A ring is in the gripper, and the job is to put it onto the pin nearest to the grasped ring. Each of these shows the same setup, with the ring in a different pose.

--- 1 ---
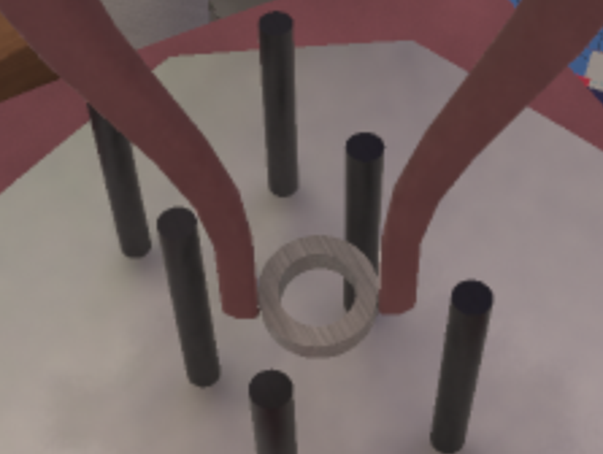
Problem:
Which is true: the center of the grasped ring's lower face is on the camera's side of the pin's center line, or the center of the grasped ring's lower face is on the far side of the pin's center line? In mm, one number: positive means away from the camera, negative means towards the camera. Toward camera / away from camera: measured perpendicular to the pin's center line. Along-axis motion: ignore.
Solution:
6.8

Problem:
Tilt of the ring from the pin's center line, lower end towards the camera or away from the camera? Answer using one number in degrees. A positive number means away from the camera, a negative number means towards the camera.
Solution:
11

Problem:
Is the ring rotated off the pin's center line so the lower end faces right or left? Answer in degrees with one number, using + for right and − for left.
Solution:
3

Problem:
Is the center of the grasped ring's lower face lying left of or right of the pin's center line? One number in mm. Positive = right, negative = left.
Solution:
8.9

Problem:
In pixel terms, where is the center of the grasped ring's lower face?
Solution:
(319, 303)

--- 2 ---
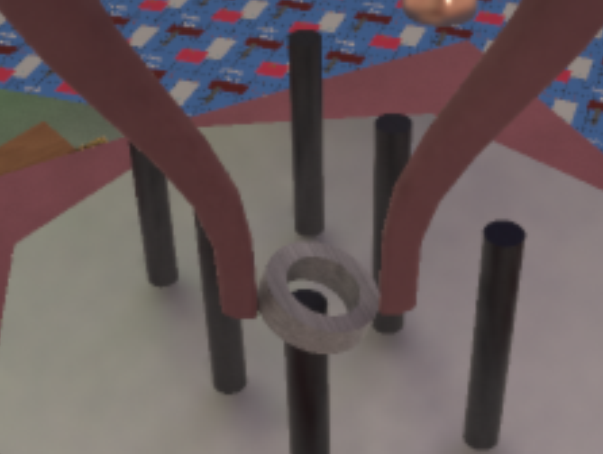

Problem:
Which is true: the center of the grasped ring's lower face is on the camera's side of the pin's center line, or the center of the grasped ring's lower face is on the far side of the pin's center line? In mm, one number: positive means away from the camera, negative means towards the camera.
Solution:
-4.9

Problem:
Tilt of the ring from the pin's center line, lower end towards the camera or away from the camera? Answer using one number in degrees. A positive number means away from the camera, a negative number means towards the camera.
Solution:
6

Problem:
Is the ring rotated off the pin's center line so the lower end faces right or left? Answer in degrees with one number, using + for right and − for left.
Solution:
-19

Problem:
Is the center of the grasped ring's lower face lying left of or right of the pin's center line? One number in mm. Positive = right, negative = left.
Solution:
1.2

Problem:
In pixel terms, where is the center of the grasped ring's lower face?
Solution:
(312, 308)

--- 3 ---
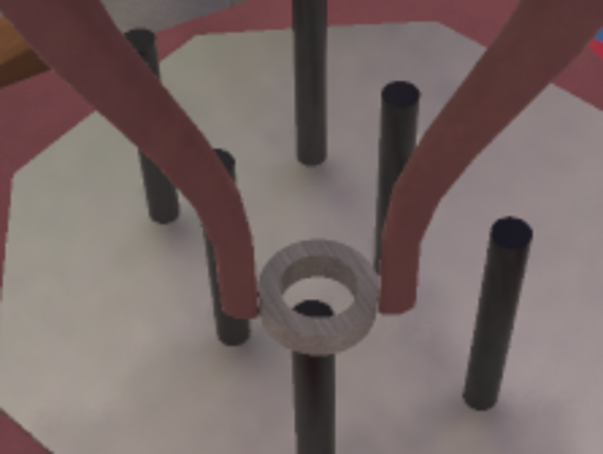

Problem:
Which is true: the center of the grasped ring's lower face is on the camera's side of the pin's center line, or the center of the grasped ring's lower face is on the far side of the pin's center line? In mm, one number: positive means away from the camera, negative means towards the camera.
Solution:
-2.8

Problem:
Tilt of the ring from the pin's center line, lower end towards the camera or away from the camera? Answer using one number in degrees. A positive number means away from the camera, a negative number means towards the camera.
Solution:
0

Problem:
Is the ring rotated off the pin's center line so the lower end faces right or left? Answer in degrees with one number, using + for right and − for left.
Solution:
-2

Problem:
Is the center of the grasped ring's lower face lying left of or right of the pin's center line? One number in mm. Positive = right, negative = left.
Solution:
1.0

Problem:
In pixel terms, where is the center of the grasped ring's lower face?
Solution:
(318, 307)

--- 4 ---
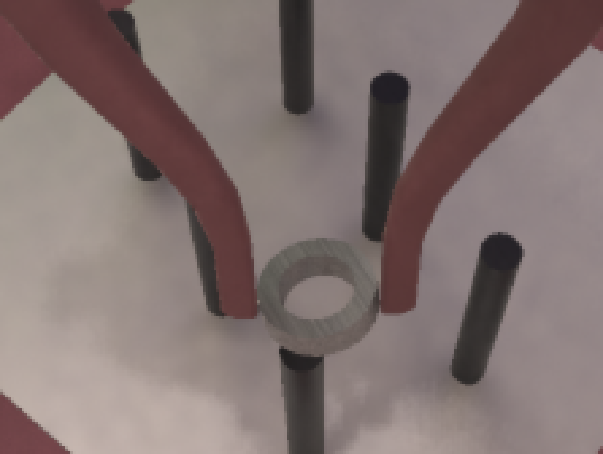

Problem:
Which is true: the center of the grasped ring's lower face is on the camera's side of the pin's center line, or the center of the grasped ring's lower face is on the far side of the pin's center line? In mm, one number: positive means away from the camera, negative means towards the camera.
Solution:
3.1

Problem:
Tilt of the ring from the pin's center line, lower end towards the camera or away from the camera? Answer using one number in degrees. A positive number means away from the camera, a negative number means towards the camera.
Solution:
-9

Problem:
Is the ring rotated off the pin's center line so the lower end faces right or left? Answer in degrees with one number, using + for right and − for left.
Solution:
7

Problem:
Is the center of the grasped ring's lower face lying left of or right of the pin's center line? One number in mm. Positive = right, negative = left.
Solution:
3.4

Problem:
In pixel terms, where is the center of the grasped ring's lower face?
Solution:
(321, 306)

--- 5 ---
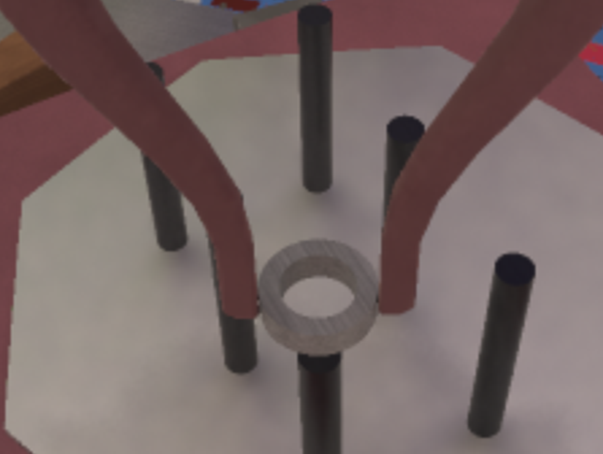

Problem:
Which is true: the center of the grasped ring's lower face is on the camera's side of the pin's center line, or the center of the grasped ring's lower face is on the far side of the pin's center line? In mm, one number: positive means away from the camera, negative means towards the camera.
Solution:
0.0

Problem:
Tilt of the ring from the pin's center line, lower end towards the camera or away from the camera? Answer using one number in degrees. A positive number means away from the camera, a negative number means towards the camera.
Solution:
0

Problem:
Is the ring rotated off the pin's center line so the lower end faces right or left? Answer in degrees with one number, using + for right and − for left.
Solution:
0

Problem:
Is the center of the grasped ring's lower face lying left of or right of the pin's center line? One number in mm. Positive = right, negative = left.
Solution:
0.0

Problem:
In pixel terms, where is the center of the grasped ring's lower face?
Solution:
(318, 307)
